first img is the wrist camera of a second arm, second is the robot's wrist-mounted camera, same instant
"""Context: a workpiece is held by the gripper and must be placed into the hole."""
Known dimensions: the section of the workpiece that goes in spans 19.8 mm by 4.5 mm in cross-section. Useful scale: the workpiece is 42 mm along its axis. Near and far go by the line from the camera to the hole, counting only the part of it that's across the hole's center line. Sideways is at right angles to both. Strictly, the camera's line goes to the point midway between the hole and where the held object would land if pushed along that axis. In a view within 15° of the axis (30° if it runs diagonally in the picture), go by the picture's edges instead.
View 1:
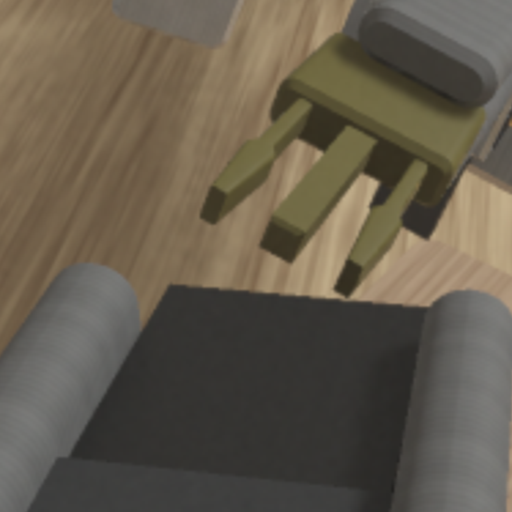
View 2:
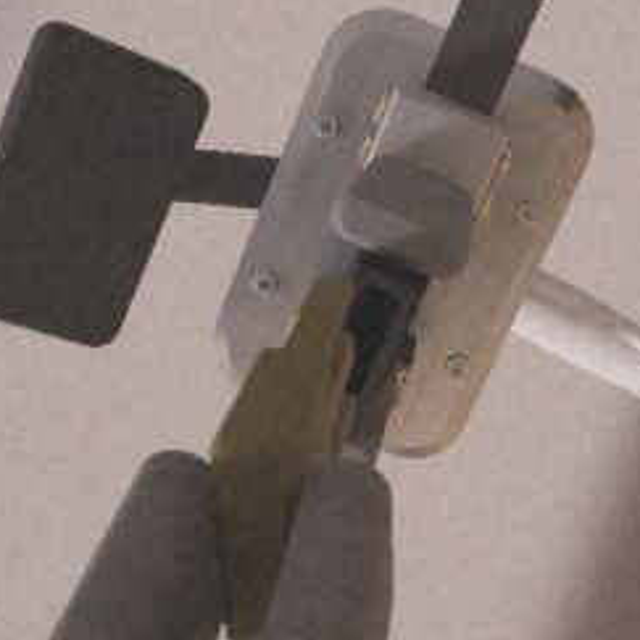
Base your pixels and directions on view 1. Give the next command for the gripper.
Tilt the workpiece's rear end 9° to the left, pivoting on its leading end. Roll it 22° clockwise, as seen from its rear end. Shift the workpiece 5.4 mm to the right and 0.9 mm further from the camera. Then push it straight in.
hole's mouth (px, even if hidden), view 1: (301, 334)
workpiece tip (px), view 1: (280, 241)
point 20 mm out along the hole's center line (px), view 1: (344, 221)
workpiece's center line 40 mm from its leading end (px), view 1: (399, 93)
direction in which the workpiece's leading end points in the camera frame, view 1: [-0.28, 0.37, -0.89]
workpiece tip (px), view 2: (336, 343)
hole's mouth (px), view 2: (354, 357)
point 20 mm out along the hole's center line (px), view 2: (331, 412)
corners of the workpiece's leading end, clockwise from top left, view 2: (315, 277), (352, 278), (355, 407), (320, 405)
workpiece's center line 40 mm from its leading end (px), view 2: (260, 544)
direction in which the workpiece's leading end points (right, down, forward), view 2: [0.12, -0.41, 0.91]
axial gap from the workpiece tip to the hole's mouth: 10.8 mm
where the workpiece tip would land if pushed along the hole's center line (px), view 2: (348, 318)
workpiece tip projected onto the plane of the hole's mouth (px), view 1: (250, 305)
